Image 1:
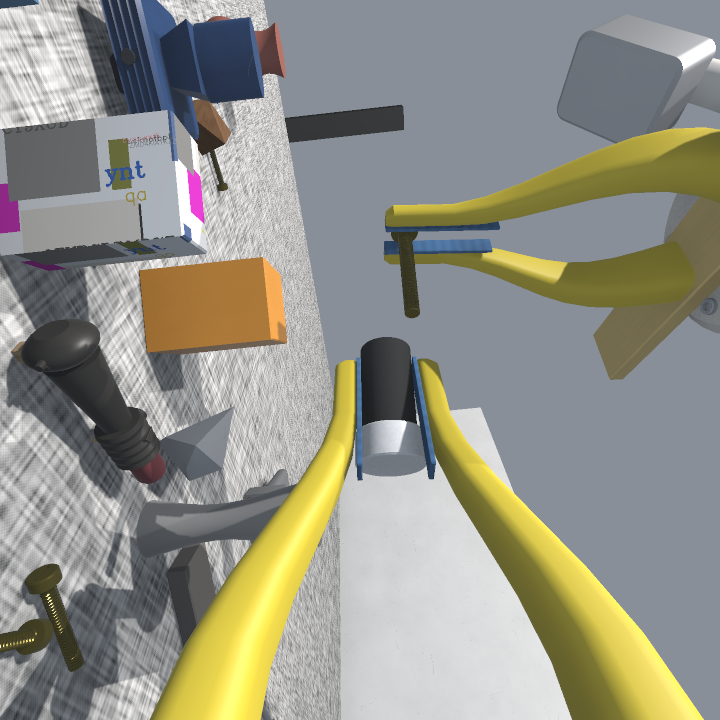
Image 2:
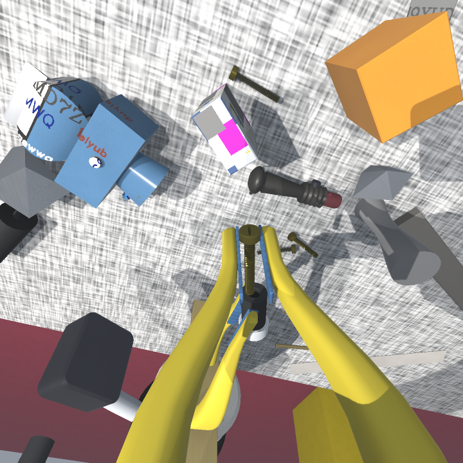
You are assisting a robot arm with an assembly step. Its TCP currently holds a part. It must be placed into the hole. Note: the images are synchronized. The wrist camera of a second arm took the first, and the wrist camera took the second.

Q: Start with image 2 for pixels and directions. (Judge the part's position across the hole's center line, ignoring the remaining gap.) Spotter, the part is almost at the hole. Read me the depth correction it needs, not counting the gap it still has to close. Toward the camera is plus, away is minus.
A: -7 mm
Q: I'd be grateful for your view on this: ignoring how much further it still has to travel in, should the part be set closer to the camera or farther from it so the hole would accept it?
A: farther
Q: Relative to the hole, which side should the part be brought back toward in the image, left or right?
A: Right
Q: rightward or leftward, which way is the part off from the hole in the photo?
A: leftward
